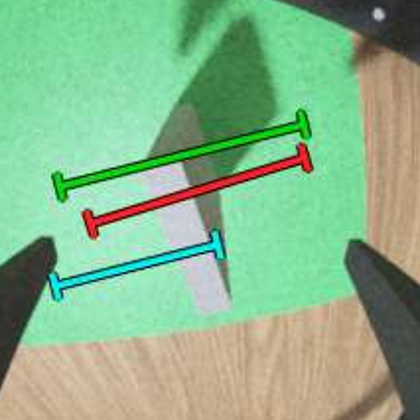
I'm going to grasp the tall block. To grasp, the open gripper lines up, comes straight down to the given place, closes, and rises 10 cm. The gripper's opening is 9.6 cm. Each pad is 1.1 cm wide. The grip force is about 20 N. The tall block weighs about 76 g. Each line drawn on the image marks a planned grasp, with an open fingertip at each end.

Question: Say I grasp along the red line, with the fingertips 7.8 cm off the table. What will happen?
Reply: It's held firmly, and lifts cleanly.
